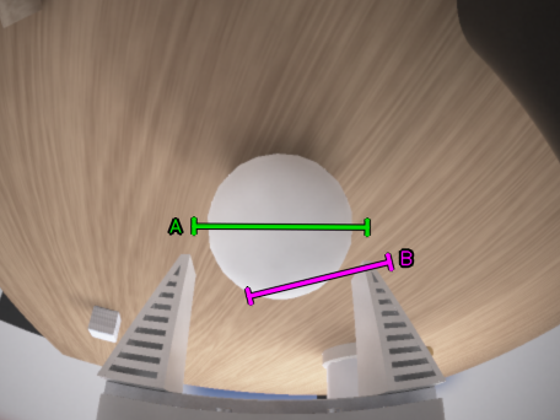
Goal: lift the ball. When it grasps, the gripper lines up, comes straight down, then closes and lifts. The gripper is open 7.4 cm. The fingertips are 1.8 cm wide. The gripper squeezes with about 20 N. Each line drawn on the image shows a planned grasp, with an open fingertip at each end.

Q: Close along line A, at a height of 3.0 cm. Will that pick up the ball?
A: Yes.
